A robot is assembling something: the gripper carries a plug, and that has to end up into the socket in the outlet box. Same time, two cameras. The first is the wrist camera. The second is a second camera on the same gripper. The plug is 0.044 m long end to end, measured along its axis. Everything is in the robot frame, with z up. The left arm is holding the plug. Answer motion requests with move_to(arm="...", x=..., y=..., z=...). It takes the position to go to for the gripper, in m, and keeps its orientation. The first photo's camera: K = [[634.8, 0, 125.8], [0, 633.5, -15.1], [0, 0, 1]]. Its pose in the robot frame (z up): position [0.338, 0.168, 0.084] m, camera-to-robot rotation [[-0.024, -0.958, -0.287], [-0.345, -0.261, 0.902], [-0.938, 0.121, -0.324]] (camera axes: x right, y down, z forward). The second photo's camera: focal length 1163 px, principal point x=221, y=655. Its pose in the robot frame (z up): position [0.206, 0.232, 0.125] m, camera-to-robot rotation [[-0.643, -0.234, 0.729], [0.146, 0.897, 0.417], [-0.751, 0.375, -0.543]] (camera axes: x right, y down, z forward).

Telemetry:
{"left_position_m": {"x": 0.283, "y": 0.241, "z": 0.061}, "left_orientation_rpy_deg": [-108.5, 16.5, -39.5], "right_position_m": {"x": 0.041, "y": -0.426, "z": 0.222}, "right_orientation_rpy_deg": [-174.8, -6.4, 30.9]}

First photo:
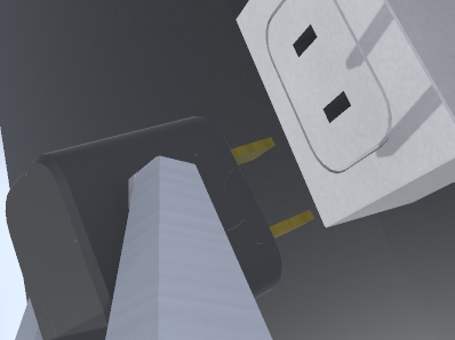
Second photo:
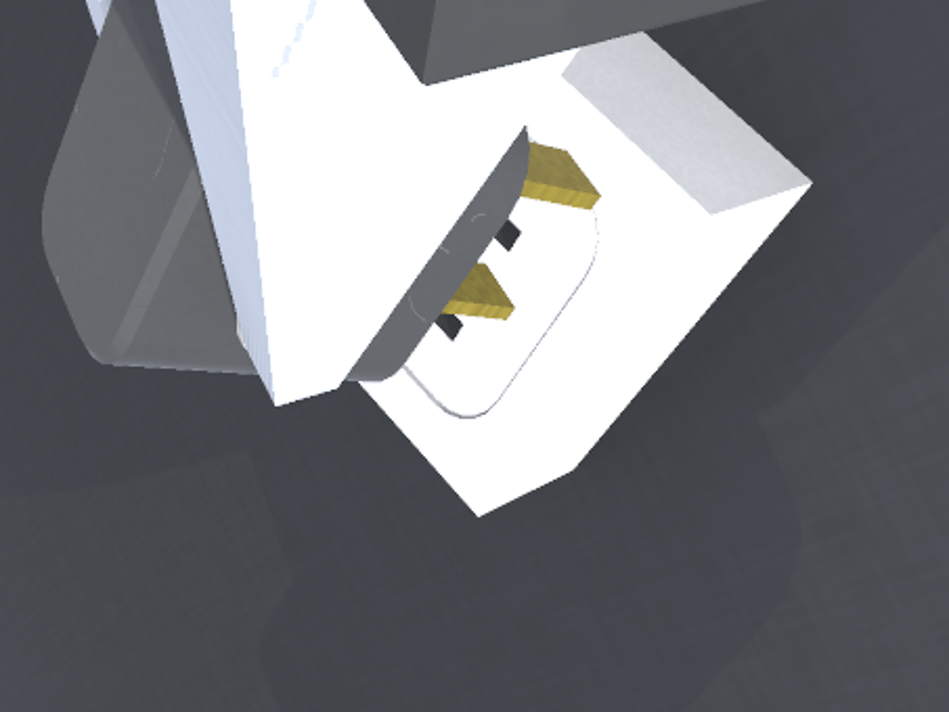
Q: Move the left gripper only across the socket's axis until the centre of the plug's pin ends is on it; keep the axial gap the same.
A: move_to(arm="left", x=0.300, y=0.245, z=0.061)

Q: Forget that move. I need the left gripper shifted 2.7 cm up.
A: move_to(arm="left", x=0.283, y=0.241, z=0.088)
